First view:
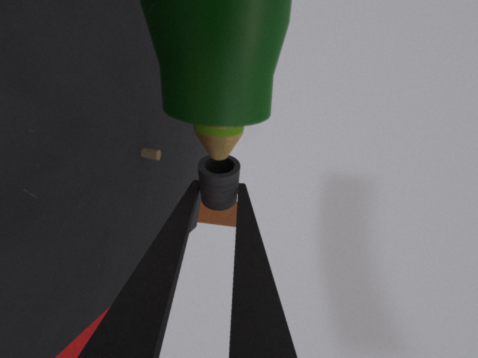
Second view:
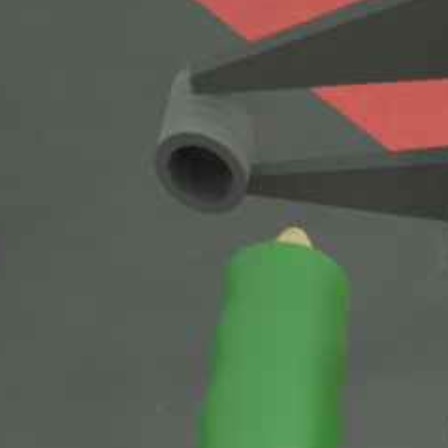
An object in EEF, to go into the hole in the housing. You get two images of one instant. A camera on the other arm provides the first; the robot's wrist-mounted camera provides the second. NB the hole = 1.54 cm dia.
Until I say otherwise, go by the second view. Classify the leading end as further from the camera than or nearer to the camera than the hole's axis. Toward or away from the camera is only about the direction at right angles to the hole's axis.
Nearer
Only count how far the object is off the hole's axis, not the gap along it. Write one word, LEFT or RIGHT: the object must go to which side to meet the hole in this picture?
LEFT
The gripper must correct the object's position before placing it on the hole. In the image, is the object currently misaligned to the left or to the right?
To the right
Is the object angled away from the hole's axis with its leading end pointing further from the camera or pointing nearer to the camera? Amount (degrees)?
0°
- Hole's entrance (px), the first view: [219, 164]
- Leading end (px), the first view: [219, 155]
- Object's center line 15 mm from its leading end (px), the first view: [219, 104]
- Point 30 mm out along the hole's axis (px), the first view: [219, 102]
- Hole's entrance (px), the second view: [201, 176]
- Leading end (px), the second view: [294, 237]
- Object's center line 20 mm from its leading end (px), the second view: [285, 311]
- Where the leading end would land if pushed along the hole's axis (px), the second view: [302, 170]
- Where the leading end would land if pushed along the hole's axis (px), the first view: [218, 199]
